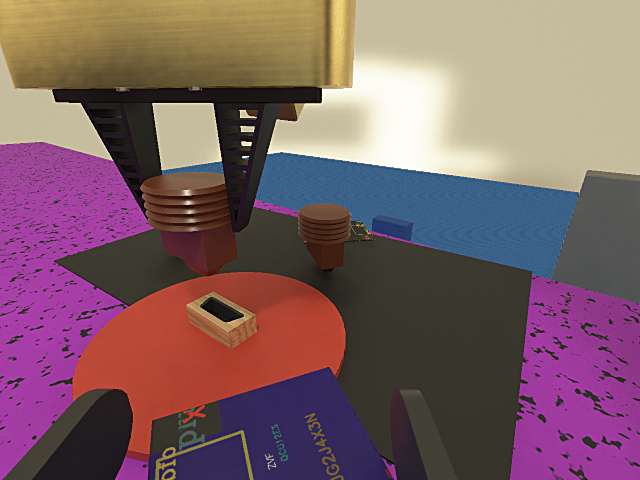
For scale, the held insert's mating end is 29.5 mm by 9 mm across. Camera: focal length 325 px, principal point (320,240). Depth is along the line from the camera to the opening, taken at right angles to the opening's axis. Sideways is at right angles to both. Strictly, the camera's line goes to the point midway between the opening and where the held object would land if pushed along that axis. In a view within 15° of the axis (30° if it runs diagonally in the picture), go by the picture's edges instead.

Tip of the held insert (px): (202,270)
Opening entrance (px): (219,309)
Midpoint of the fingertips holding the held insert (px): (198,224)
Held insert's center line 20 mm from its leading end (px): (197,236)
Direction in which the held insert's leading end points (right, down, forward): [0.00, 0.92, 0.39]
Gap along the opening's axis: 26.7 mm
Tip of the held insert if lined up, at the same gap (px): (214,269)
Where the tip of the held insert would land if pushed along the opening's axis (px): (208,311)
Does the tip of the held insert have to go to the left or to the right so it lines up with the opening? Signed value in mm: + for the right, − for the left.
6.2
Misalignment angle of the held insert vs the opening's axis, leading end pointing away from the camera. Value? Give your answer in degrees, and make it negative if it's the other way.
0
